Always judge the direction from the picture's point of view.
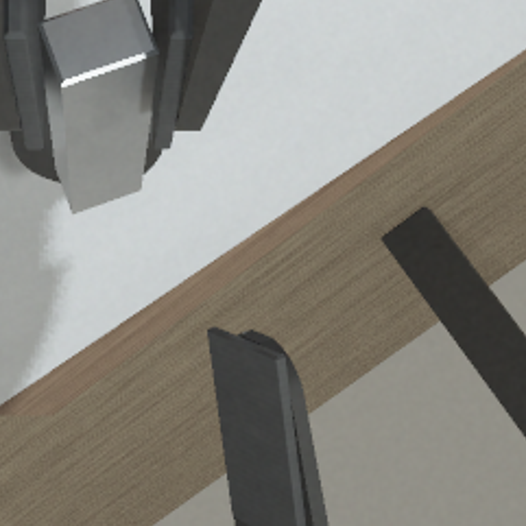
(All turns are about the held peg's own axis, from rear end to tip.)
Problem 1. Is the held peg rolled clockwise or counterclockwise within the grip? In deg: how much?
counterclockwise, 20°

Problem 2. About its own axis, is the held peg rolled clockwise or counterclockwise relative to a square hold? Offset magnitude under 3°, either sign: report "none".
counterclockwise
